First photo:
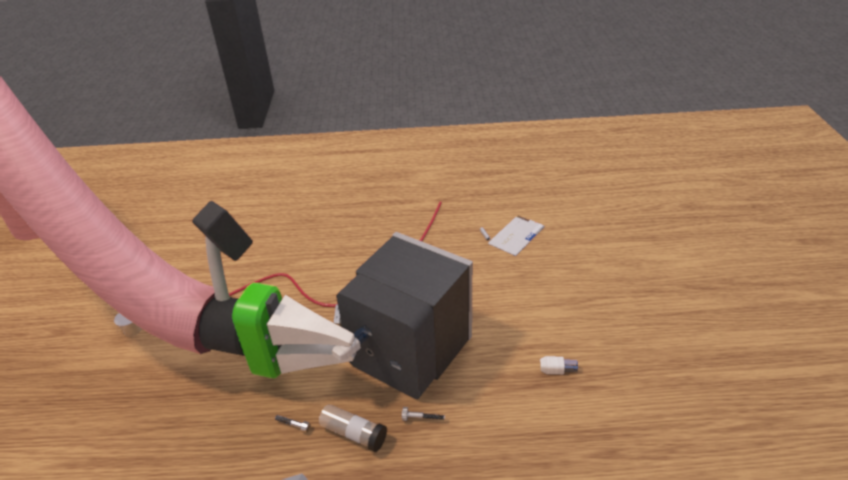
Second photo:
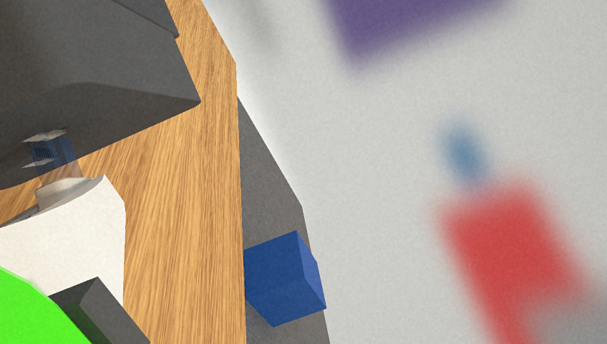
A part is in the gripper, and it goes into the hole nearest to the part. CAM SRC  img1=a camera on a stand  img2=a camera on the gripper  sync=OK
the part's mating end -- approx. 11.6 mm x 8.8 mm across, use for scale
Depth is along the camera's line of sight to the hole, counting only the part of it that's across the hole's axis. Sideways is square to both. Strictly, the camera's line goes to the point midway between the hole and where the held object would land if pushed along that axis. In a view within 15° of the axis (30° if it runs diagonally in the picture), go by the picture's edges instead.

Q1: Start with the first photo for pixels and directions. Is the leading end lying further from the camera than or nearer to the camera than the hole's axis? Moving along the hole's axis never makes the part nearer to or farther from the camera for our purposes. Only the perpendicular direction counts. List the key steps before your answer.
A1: The first photo: leading end at (364, 332), hole at (366, 331)
The second photo: leading end at (50, 143), hole at (44, 136)
Let g be the gap along the axis, d the offset away from the first photo's camera, and s the offset to the right in the first photo
s ≈ -0.4 mm
In the first photo it looks 1.9 mm out along the axis: 0.87 g + 0.49 d = 1.9
In the second photo it looks 0.7 mm across the axis (right is positive): -1.0 d + 0.08 s = 0.7
Solving: g = 2.6 mm, d = -0.7 mm
Final answer: Nearer
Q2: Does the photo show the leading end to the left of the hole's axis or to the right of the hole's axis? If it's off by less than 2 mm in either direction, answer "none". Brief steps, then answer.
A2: Leading end at (364, 332), hole at (366, 331)
Gap along the axis ≈ 2.6 mm
Pushed straight in, it lands at (366, 330)
Its miss has a component of 0.4 px to the left
Scale that way ≈ 0.98 px/mm
Offset = 0.4 / 0.98 = 0.4 mm
Final answer: none
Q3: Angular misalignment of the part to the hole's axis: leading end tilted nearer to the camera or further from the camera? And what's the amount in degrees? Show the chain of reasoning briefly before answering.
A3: Leading end at (364, 332)
30 mm back along its center line: (343, 349)
If it were straight, that would be at (346, 351)
The difference has a component of 1.0 px further from the camera
At about 0.47 px/mm, that's 1.0 / 0.47 = 2.1 mm
Its tail end leans asin(2.1 / 30) = 4° that way, so its leading end points nearer to the camera
Final answer: Nearer, 4 degrees
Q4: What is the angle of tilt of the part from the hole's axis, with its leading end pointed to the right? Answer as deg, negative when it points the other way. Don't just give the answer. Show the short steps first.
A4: Leading end at (364, 332)
30 mm back along its center line: (343, 349)
If it were straight, that would be at (346, 351)
The difference has a component of 3.3 px to the left
At about 1.01 px/mm, that's 3.3 / 1.01 = 3.3 mm
Its tail end leans asin(3.3 / 30) = 6° that way, so its leading end points to the right
Final answer: 6
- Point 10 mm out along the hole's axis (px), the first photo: (360, 337)
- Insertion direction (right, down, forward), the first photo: [0.55, -0.55, 0.63]
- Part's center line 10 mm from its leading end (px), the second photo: (59, 170)
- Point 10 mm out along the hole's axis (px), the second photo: (57, 163)
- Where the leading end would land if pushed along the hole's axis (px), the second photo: (46, 136)
